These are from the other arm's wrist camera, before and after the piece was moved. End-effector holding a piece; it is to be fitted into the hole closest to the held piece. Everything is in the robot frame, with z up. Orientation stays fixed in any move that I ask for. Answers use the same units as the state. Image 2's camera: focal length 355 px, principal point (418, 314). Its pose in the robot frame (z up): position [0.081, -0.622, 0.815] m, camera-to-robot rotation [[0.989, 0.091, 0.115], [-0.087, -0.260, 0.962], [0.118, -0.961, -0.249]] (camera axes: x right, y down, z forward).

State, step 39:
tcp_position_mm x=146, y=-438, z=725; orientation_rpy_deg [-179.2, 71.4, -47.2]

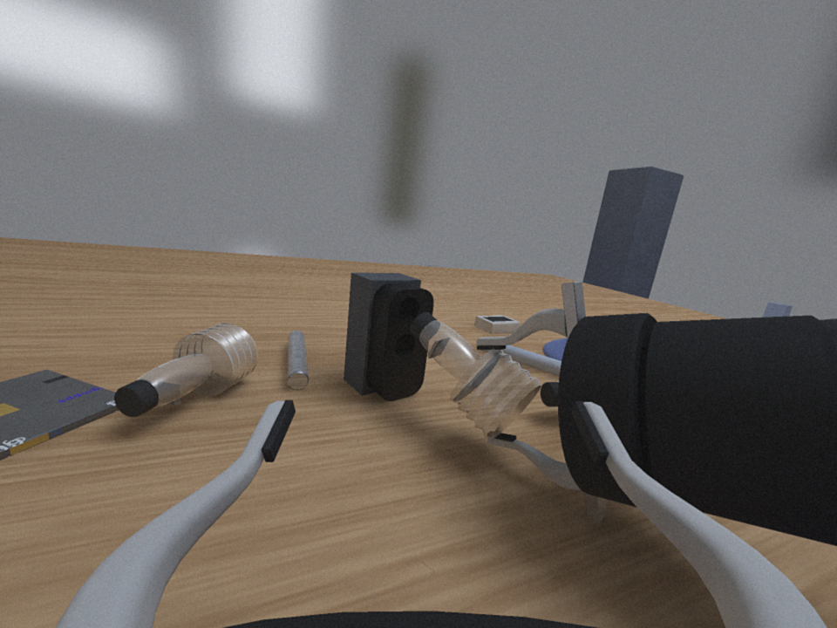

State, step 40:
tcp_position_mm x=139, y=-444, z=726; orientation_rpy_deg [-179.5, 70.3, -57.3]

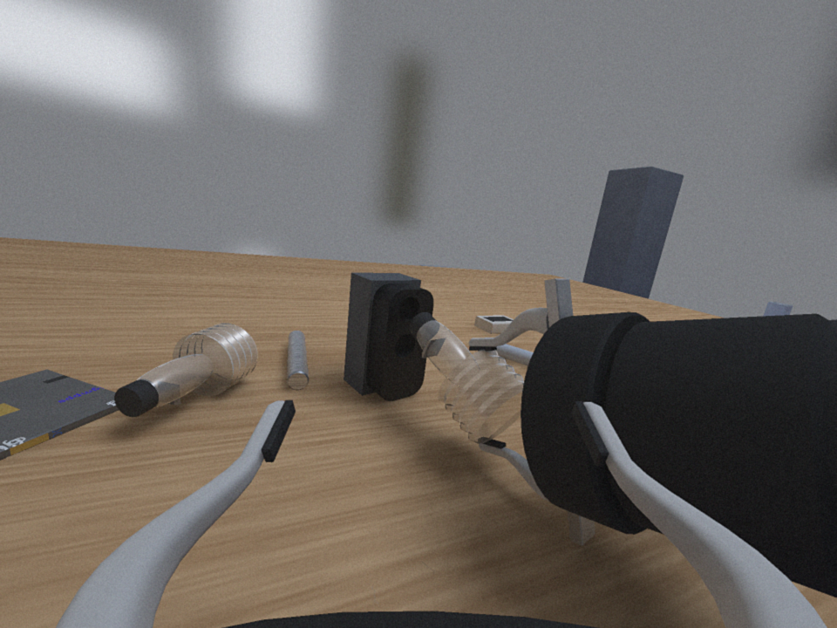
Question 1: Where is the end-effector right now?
x=139, y=-444, z=726
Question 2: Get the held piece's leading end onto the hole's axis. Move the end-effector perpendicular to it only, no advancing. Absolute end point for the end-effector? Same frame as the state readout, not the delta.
x=139, y=-444, z=731
